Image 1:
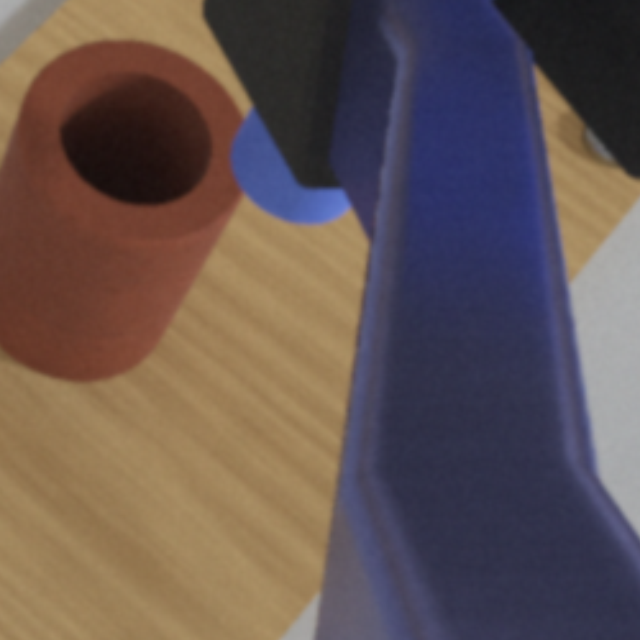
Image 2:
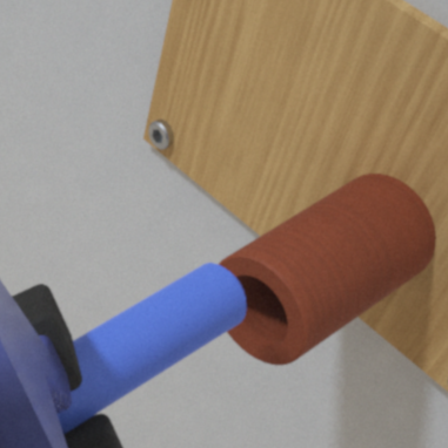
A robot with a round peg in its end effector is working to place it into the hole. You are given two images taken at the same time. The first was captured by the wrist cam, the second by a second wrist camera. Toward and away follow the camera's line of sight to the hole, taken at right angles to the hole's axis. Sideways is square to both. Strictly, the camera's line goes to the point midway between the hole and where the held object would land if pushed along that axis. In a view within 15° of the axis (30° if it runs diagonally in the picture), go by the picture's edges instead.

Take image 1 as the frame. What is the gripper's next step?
Move the round peg 12.7 mm left and 2.8 mm away from the camera. Then push it straight in.
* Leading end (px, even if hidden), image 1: (292, 172)
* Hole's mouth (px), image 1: (135, 137)
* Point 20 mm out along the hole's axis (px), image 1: (184, 27)
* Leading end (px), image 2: (225, 291)
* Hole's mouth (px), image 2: (255, 311)
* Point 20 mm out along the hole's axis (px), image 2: (170, 367)
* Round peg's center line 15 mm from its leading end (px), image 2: (152, 336)
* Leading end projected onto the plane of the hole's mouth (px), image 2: (277, 258)
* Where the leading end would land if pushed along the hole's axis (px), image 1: (256, 231)
